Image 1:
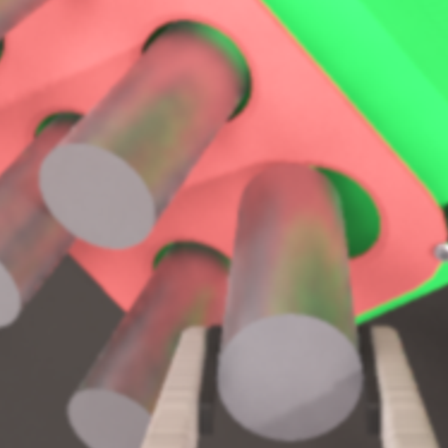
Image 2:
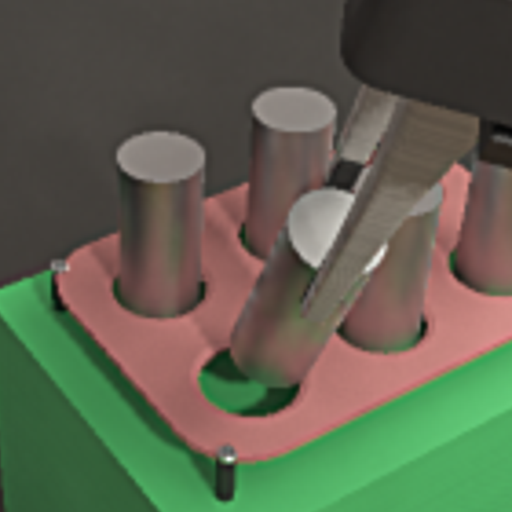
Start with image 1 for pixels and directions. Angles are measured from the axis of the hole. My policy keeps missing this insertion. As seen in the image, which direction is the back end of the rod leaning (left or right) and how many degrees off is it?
Right, 12 degrees

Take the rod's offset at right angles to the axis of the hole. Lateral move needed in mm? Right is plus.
7 mm

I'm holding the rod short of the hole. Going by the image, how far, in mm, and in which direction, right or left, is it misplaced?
7 mm, left

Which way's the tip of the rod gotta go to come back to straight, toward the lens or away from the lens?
Toward

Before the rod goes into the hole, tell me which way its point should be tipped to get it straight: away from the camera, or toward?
Toward

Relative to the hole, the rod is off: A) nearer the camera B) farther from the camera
A
